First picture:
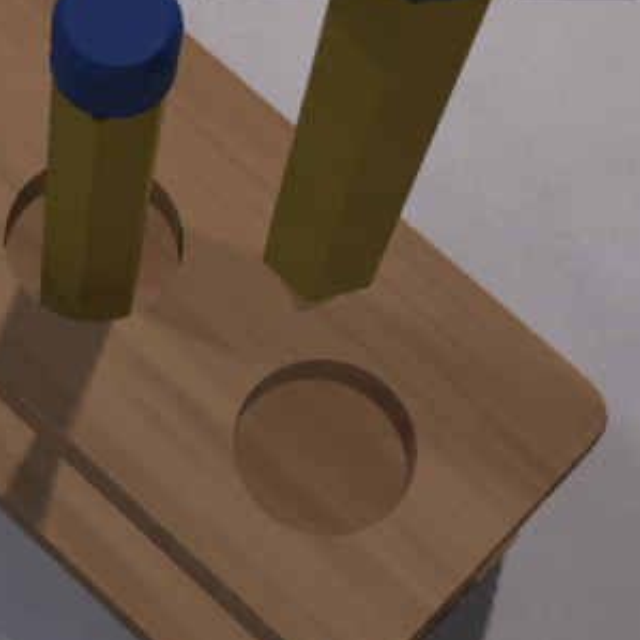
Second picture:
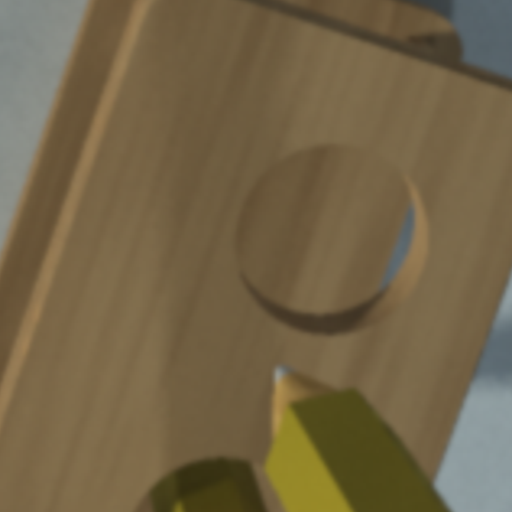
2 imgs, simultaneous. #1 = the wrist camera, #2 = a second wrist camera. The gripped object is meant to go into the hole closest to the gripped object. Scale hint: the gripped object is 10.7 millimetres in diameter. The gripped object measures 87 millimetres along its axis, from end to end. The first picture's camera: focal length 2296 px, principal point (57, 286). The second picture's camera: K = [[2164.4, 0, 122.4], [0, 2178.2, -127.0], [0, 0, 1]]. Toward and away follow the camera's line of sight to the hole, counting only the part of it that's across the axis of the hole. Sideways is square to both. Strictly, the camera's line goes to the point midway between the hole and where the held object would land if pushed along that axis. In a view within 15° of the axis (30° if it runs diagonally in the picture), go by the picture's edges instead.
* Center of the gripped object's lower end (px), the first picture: (301, 307)
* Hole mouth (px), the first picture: (324, 446)
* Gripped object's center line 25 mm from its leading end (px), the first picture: (331, 217)
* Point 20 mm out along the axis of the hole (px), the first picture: (355, 379)
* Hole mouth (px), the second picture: (331, 240)
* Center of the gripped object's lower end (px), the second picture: (282, 371)
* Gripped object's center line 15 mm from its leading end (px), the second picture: (322, 437)
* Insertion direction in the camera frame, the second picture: [-0.07, -0.11, 0.99]
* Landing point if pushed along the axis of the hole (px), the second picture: (260, 318)
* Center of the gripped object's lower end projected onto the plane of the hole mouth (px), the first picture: (282, 358)

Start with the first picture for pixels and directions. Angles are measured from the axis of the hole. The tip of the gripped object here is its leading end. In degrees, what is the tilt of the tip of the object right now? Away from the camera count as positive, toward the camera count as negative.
+4°

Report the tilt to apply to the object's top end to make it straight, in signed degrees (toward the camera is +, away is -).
-4°

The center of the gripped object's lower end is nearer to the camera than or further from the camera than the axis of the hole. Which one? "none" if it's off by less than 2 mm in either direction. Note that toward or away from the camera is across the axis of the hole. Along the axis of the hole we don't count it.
Further

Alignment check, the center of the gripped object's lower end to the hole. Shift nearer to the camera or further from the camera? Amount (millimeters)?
Nearer, 6.7 mm

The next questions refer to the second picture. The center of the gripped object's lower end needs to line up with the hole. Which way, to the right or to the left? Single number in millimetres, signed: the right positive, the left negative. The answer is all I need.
8.9

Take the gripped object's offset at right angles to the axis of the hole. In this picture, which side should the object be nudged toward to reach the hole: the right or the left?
It should be nudged toward the right.

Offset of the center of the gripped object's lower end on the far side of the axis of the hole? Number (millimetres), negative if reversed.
3.6

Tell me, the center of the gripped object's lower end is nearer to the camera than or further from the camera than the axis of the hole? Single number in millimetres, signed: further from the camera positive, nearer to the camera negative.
3.6
